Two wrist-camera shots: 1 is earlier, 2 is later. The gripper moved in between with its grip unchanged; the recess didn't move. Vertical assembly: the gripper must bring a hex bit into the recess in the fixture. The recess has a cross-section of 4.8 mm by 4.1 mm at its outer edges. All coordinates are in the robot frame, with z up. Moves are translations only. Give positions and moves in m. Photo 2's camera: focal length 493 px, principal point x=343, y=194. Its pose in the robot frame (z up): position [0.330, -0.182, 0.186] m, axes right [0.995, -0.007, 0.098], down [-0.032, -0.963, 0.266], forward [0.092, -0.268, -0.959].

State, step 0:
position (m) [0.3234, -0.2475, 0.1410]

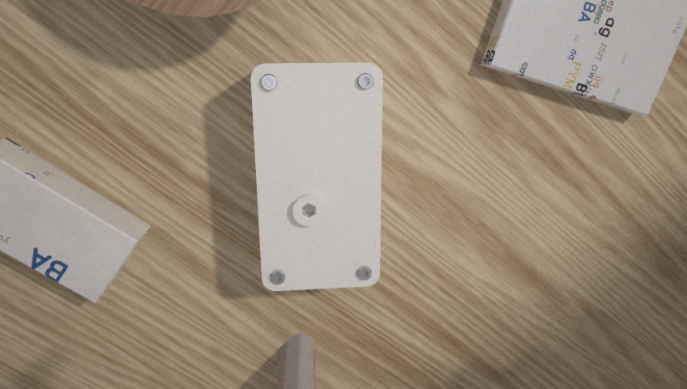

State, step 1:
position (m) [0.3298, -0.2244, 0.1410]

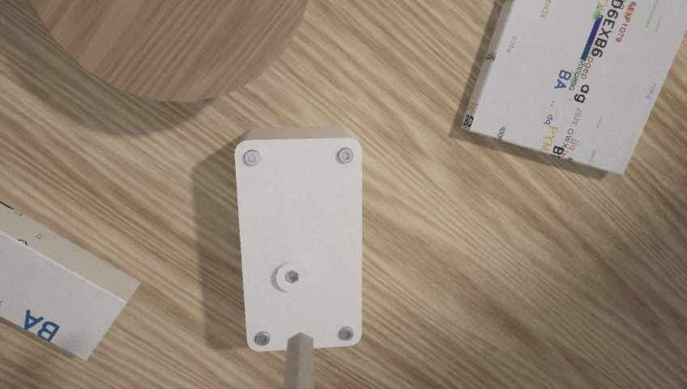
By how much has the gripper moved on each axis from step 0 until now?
[0.0064, 0.0231, 0.0000]
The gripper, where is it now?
[0.3298, -0.2244, 0.1410]
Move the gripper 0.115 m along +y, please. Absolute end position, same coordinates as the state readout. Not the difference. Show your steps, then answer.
Now at [0.3298, -0.2244, 0.1410]
Move by [0.0000, 0.1150, 0.0000]
x: 0.3298 + 0.0000 = 0.3298
y: -0.2244 + 0.1150 = -0.1094
z: 0.1410 + 0.0000 = 0.1410
=> [0.3298, -0.1094, 0.1410]
